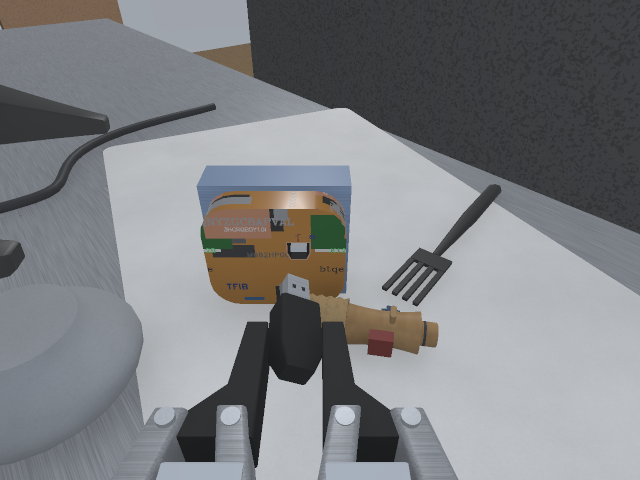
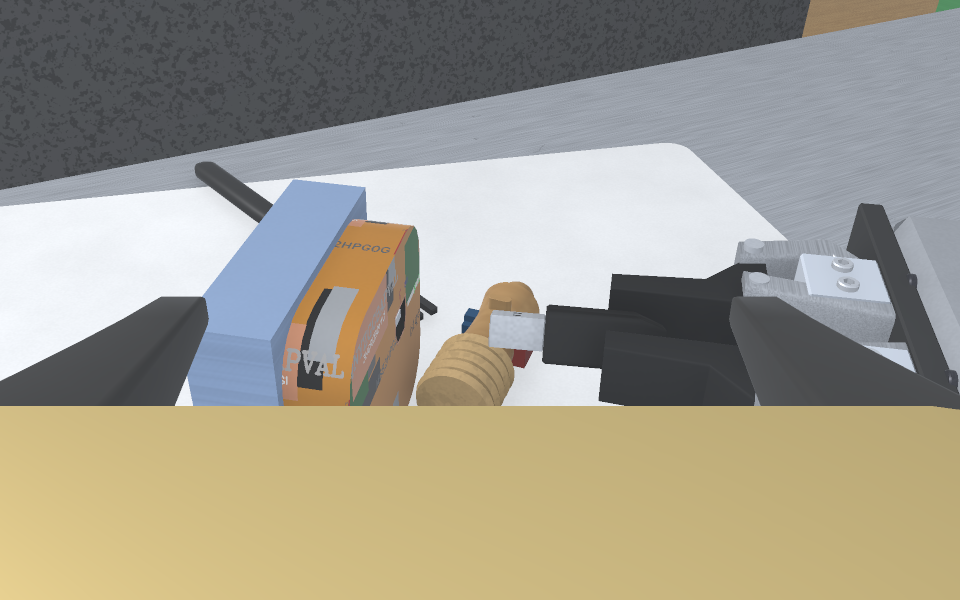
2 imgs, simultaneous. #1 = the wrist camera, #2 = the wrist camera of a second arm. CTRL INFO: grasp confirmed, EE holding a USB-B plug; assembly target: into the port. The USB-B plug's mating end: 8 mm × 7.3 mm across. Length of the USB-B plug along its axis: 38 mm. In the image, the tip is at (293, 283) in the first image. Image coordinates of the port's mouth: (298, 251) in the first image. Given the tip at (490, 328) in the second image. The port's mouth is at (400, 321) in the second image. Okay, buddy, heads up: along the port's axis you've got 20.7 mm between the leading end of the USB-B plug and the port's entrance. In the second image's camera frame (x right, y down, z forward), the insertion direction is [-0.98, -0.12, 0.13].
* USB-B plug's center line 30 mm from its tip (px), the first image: (295, 352)
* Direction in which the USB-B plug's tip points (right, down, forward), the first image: [-0.07, -0.60, 0.80]
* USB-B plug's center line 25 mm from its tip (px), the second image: (603, 338)
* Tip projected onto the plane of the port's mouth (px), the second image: (399, 316)
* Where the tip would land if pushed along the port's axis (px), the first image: (296, 247)
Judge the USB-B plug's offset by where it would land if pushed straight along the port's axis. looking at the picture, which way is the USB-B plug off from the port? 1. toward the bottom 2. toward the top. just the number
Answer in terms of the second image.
2
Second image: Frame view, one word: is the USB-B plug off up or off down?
up
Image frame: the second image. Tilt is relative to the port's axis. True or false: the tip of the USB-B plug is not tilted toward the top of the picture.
True
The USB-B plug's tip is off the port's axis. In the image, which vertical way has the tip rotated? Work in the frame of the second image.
Down
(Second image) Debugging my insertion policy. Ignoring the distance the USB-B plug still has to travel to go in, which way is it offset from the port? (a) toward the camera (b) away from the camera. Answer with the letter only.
a
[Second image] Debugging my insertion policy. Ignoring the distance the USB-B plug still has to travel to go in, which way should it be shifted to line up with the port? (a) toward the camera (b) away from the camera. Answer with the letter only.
b
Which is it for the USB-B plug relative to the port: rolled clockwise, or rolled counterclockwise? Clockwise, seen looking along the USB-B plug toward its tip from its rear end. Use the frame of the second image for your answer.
Clockwise
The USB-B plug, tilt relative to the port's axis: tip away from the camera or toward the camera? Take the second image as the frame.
Toward
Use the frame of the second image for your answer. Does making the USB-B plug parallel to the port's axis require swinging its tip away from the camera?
Yes
